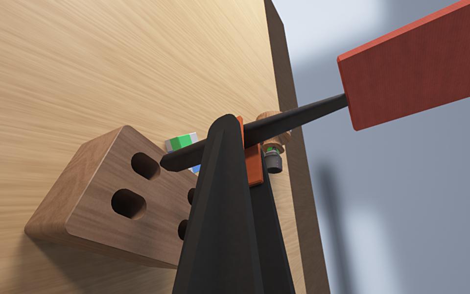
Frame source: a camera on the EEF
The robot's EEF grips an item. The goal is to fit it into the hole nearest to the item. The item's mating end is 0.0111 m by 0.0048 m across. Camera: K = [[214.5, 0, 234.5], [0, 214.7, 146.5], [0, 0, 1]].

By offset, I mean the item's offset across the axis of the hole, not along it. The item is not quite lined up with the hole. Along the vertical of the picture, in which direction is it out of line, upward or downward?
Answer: Downward
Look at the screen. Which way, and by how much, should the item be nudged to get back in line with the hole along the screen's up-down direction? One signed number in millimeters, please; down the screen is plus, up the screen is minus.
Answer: -1.8 mm
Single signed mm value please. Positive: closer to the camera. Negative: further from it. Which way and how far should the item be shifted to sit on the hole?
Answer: 1.6
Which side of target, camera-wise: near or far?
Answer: Far.
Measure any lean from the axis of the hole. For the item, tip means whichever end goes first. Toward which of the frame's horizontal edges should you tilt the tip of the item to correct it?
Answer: Toward the top edge
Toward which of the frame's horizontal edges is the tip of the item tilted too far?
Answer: Toward the bottom edge
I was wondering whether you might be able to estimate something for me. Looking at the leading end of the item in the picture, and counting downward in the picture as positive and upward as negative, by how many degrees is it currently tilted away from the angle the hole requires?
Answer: +5°
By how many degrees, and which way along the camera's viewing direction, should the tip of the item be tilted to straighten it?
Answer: 5° away from the camera
